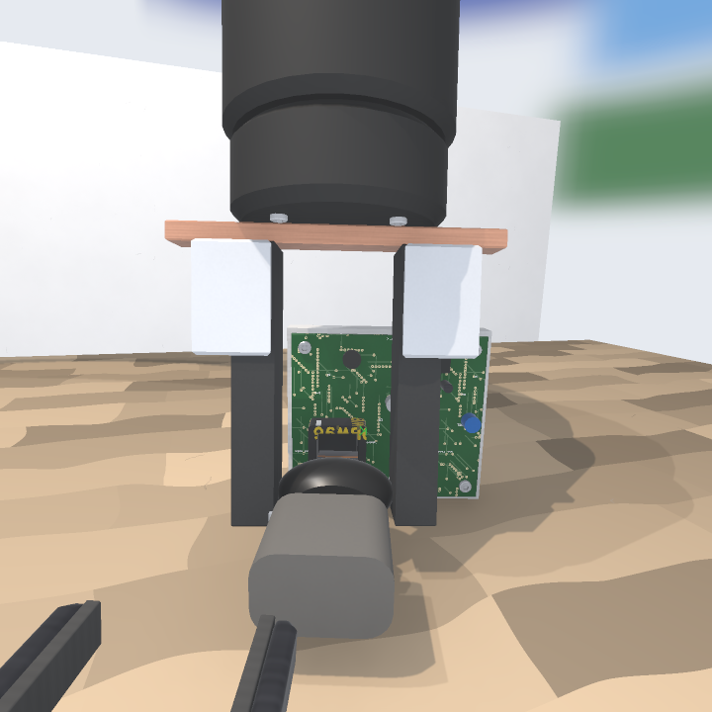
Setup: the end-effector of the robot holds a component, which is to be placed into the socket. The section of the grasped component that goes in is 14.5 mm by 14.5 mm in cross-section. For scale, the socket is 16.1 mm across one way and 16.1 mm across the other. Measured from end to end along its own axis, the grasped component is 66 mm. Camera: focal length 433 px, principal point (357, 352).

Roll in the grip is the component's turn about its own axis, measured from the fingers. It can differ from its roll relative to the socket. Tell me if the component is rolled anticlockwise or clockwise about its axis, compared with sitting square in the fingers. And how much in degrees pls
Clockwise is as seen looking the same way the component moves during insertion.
0 degrees
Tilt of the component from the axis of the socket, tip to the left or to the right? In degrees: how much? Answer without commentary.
Right, 3 degrees
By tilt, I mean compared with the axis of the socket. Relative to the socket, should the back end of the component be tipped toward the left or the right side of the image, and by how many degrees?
Toward the right side, 3 degrees
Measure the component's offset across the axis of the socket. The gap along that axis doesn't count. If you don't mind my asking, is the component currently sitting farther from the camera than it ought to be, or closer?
farther
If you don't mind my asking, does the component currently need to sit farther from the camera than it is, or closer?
closer
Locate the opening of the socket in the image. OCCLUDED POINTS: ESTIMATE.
(337, 453)
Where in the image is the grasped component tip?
(338, 468)
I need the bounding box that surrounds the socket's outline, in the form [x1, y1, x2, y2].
[316, 434, 357, 471]
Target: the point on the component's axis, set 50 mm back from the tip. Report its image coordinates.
(327, 552)
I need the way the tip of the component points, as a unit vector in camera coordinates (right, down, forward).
[0.02, -0.19, 0.98]
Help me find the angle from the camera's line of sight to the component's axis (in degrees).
26 degrees
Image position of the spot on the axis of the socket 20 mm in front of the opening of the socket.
(336, 476)
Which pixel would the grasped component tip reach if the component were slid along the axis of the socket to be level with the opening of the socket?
(338, 455)
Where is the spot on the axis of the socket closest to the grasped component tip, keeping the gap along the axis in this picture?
(336, 465)
